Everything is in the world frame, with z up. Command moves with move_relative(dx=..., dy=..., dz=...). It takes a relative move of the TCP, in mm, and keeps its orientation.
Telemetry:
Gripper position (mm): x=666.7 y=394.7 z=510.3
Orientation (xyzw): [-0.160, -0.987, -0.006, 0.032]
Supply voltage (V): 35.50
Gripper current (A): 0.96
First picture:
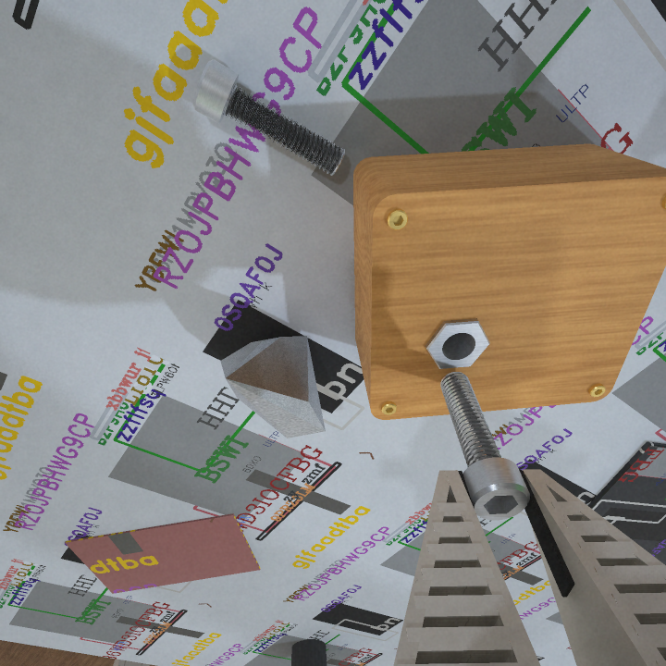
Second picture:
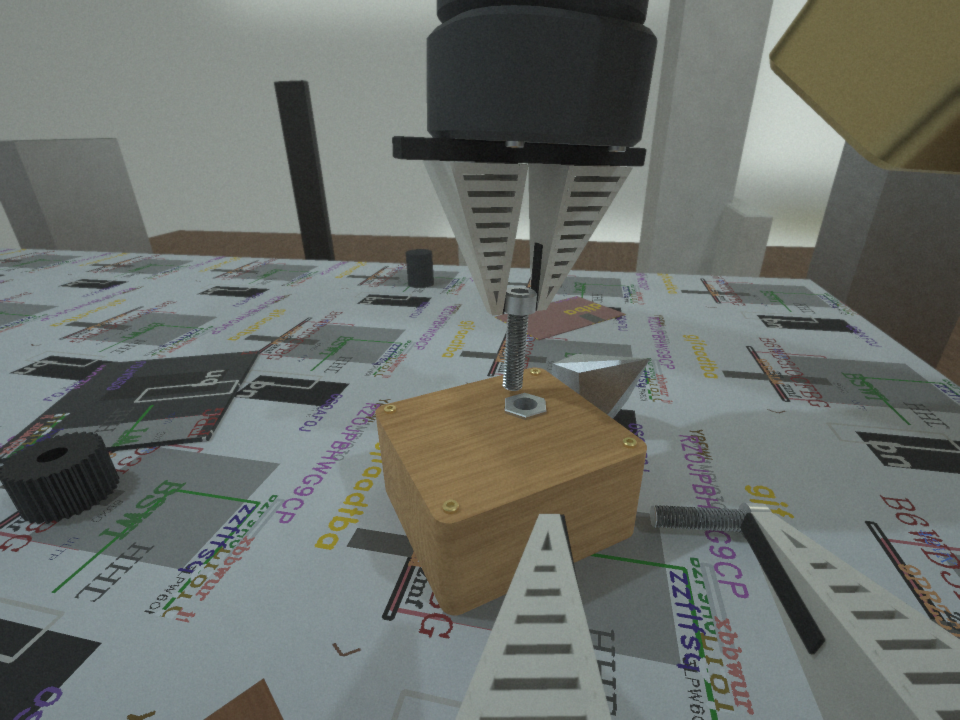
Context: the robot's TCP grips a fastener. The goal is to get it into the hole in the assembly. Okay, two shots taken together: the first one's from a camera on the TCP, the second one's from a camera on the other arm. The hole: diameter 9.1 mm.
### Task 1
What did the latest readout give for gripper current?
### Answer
0.96 A

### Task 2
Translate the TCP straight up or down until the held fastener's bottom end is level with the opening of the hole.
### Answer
move_relative(dx=0.0, dy=0.0, dz=-1.9)
